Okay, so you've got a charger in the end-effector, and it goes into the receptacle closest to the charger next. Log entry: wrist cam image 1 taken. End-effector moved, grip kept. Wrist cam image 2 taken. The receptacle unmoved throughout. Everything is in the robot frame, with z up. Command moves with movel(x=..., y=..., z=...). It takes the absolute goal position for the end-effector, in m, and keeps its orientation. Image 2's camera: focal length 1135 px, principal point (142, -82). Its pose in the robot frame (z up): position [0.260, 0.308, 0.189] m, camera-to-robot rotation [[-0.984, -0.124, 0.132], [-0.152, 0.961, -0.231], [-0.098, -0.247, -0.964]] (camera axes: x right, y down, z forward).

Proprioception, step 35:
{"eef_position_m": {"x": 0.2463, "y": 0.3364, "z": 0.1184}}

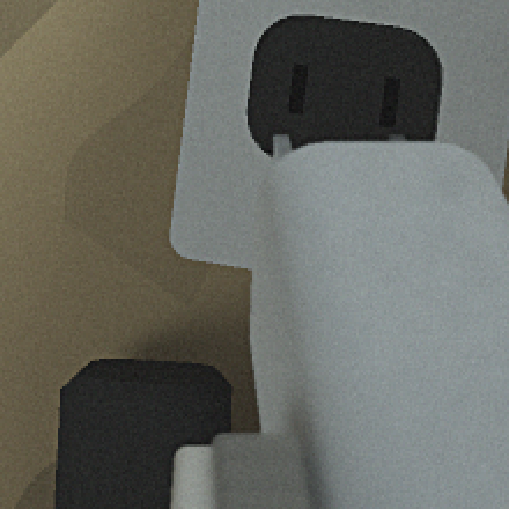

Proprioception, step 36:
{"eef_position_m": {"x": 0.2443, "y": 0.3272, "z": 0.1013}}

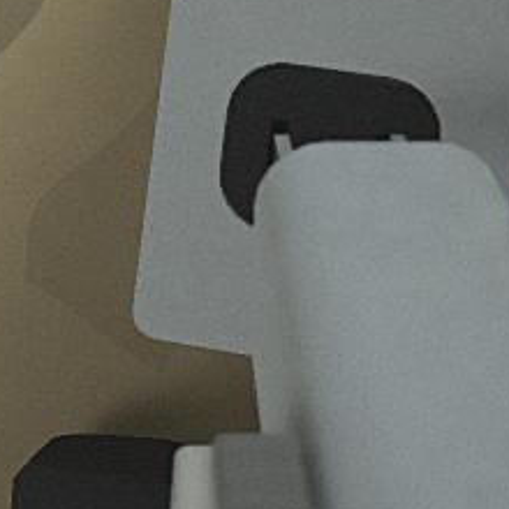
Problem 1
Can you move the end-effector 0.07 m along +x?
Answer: movel(x=0.3143, y=0.3272, z=0.1013)
